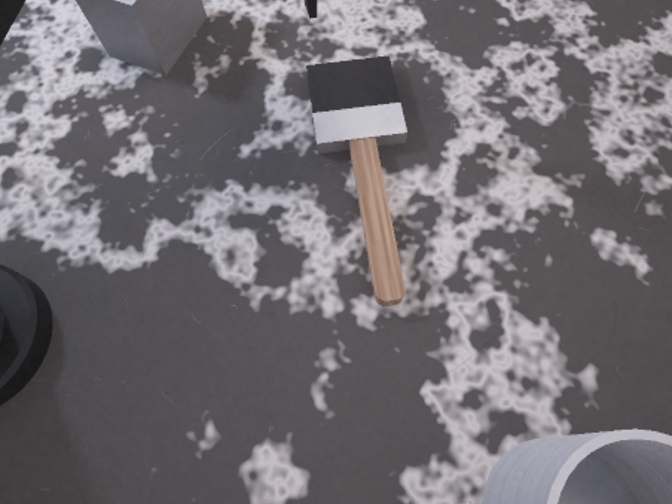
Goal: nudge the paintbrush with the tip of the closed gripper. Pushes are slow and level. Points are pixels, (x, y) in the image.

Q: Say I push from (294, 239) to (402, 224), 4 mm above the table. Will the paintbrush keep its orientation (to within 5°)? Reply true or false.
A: false
